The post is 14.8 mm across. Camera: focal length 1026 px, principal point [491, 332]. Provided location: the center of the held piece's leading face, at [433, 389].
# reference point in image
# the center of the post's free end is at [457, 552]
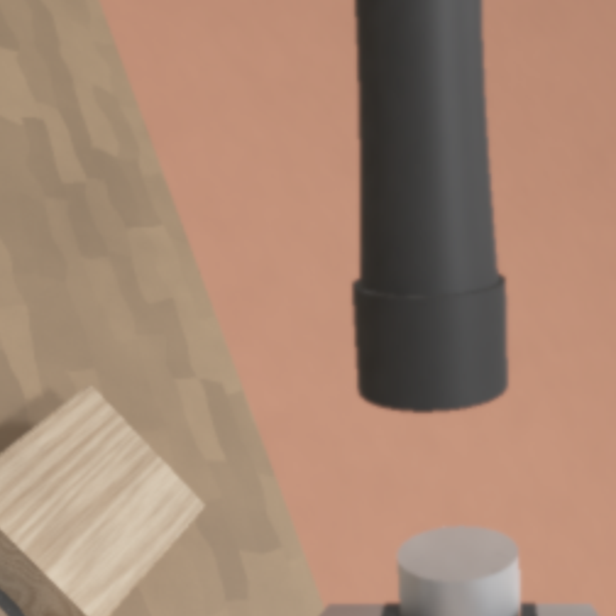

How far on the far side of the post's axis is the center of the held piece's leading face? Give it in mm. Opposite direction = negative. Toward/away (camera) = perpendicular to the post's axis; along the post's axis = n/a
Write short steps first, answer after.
Leading end at [433, 389], post at [457, 552]
Gap along the axis ≈ 17.9 mm
Pushed straight on, it lands at [438, 518]
Its miss has a component of 34.2 px away from the camera
Scale that way ≈ 3.45 px/mm
Offset = 34.2 / 3.45 = 9.9 mm
So: +9.9
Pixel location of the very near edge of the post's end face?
[459, 581]
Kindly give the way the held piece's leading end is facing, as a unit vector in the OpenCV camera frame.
[0.02, 0.97, 0.25]
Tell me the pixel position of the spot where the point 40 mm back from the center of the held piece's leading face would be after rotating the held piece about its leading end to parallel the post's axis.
[420, 64]
